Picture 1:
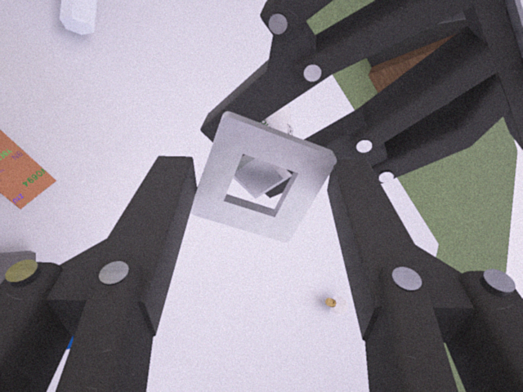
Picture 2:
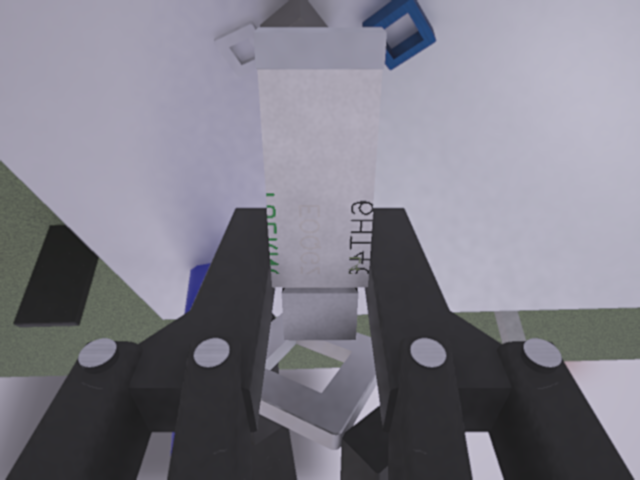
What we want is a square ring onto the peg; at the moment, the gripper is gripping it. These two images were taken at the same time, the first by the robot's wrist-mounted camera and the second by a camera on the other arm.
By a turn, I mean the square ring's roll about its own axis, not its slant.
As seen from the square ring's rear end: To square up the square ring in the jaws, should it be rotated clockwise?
no

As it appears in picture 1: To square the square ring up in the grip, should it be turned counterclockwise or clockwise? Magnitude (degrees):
counterclockwise, 21.2°
